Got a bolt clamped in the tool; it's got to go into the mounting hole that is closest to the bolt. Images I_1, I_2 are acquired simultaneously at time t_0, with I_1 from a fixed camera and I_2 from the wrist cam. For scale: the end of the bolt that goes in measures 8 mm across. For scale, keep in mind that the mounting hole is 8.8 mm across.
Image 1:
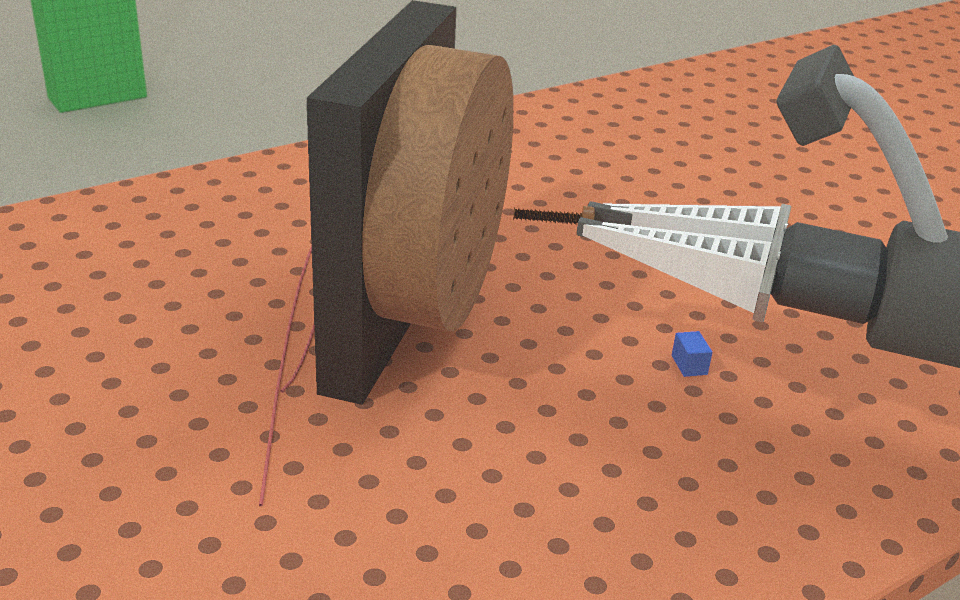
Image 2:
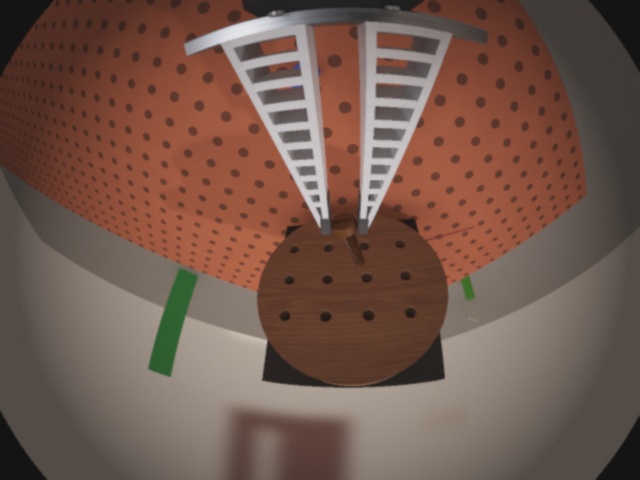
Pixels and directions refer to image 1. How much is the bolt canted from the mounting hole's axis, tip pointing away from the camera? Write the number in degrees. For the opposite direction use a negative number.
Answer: -10

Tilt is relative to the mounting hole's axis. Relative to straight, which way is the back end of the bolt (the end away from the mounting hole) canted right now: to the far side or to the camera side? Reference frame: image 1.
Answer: Far side

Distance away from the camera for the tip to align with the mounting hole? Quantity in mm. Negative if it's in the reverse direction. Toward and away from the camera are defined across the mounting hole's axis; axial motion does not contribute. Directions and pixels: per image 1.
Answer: -5
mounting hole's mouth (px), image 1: (472, 211)
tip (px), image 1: (513, 213)
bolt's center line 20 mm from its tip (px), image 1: (547, 216)
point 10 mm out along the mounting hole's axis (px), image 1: (488, 214)
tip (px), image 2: (359, 262)
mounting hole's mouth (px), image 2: (366, 277)
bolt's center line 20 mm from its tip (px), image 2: (353, 247)
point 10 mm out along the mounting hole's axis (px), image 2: (367, 271)
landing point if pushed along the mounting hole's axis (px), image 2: (360, 278)
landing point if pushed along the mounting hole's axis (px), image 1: (474, 206)
